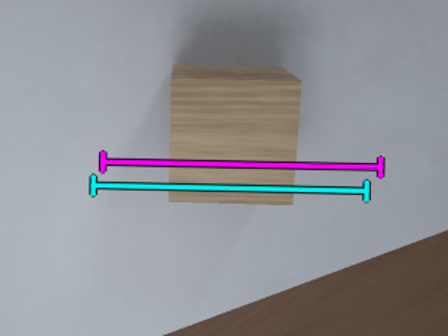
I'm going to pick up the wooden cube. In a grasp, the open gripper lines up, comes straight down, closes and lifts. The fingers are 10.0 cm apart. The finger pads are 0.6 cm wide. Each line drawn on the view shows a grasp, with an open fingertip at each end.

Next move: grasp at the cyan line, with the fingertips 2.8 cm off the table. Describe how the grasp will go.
It's held firmly, and lifts cleanly.
